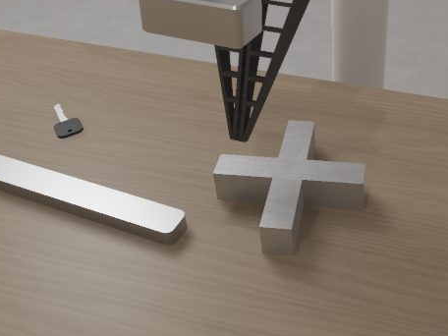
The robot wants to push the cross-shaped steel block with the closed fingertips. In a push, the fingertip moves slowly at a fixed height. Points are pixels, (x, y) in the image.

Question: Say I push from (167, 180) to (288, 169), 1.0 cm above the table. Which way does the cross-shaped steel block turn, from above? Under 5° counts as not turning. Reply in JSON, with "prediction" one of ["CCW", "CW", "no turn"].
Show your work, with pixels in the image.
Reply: In the image, it goes mostly right.
The center of mass is at (290, 181). Projected to the push's height, it's at (291, 185).
The push's line passes above the center of mass.
Pushing right, above the center of mass, turns it clockwise.
Answer: {"prediction": "CW"}
